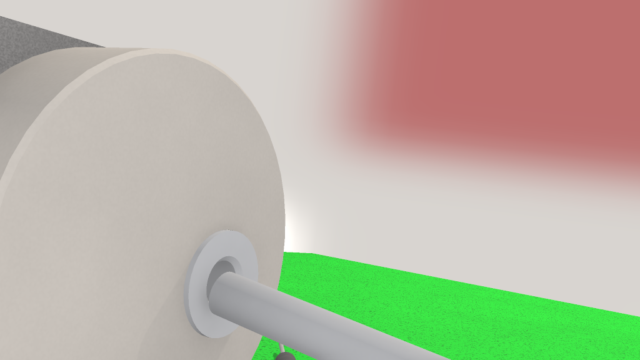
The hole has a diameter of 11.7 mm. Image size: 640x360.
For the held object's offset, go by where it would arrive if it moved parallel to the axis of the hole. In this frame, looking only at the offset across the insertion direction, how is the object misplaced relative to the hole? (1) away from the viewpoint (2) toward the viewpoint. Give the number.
2
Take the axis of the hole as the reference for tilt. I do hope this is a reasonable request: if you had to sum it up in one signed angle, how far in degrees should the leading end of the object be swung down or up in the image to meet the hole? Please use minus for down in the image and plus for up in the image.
-8°
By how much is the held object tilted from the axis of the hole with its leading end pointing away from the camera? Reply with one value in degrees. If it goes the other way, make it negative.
-3
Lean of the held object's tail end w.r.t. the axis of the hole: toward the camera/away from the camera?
Away
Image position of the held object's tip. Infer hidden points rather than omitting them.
(223, 293)
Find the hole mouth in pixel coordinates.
(225, 284)
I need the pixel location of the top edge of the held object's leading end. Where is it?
(231, 271)
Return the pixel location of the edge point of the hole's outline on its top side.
(230, 261)
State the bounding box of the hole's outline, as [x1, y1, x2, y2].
[210, 261, 239, 307]
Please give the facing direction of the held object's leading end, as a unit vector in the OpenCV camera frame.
[-0.82, -0.25, 0.51]
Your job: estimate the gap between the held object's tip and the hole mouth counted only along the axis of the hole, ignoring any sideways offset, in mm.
2.3 mm
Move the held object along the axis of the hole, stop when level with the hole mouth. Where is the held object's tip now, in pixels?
(216, 291)
